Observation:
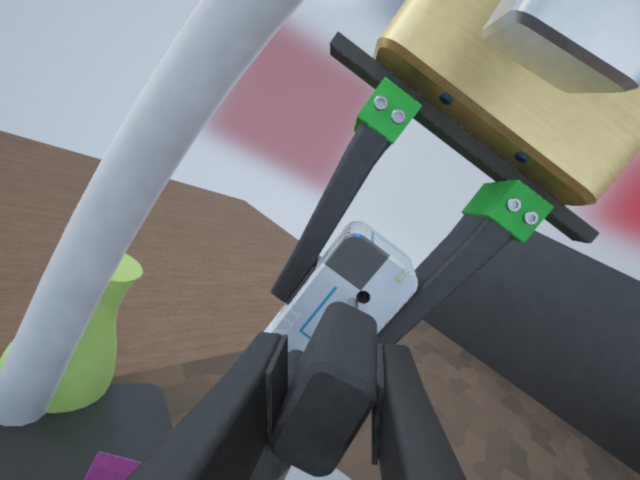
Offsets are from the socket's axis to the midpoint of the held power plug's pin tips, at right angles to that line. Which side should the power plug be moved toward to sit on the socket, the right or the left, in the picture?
right
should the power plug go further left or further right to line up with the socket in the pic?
further right
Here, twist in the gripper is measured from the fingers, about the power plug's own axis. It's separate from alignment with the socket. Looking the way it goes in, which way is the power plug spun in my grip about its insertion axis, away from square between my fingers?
Clockwise
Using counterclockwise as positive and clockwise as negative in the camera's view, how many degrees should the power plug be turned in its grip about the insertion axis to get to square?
+23°
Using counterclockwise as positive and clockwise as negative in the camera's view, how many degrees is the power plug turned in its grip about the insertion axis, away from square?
-23°
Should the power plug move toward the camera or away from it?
toward
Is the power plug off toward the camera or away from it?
away
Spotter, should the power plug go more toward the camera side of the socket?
Yes
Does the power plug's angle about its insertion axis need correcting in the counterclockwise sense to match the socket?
No.
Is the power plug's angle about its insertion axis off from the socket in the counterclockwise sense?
Yes.
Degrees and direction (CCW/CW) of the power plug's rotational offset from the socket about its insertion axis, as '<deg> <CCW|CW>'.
11 CCW
